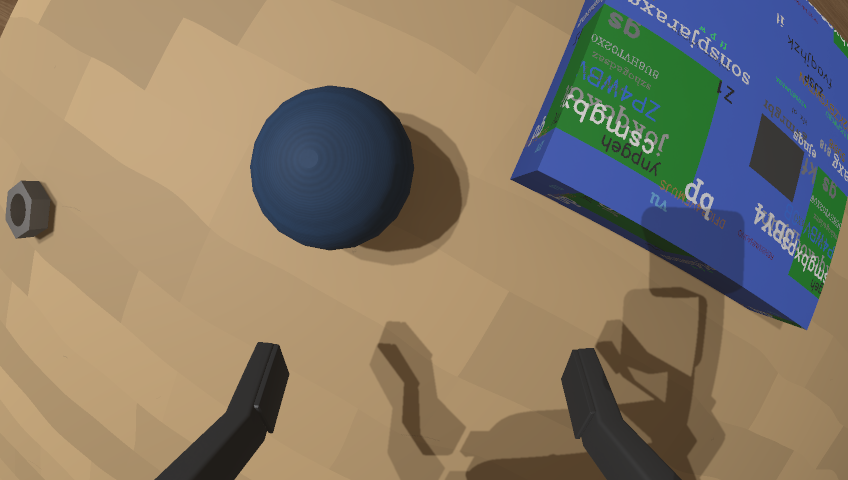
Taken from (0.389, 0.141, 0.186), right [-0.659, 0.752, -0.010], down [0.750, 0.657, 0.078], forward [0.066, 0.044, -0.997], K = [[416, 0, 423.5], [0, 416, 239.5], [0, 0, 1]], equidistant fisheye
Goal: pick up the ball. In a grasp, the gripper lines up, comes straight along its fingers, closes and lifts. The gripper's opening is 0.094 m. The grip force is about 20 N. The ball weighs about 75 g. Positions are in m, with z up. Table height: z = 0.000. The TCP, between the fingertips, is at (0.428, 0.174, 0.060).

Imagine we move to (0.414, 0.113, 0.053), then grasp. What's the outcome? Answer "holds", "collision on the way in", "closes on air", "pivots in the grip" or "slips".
slips

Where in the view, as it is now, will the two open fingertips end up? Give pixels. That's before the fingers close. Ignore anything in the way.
(192, 209) and (457, 210)

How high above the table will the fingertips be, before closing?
0.053 m

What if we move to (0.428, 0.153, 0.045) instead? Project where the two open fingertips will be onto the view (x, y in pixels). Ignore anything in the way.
(256, 306) and (513, 314)

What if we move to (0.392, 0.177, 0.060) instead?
(356, 288) and (640, 289)

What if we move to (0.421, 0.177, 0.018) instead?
(330, 319) and (550, 321)
